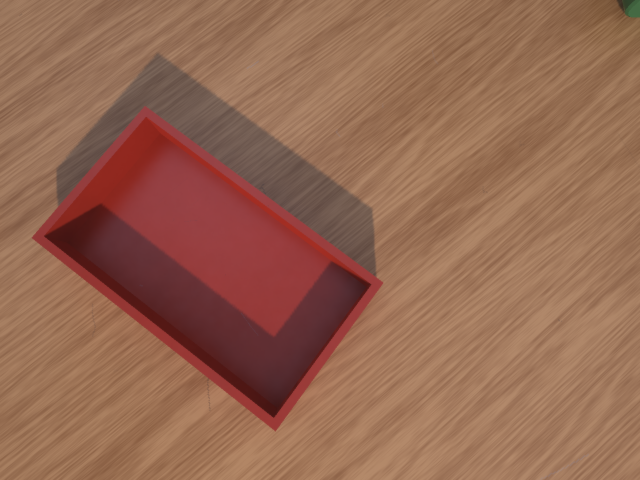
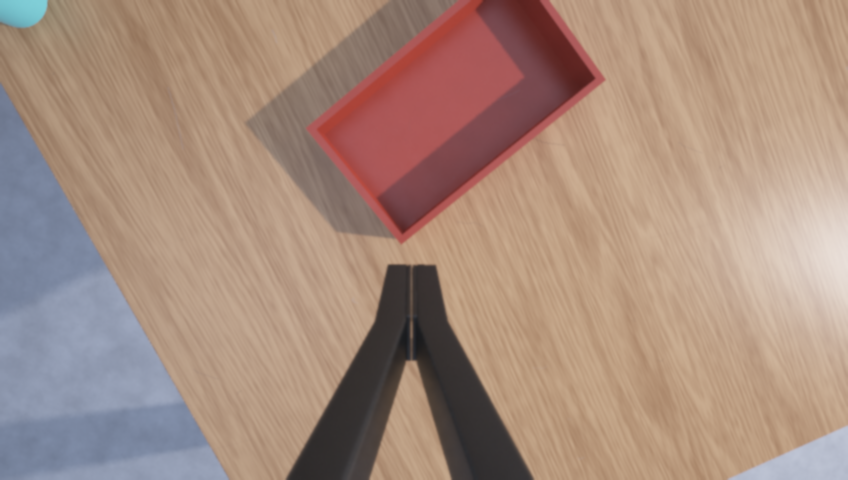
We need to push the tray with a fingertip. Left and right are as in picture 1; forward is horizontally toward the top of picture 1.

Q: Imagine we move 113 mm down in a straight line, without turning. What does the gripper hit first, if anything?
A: The tray
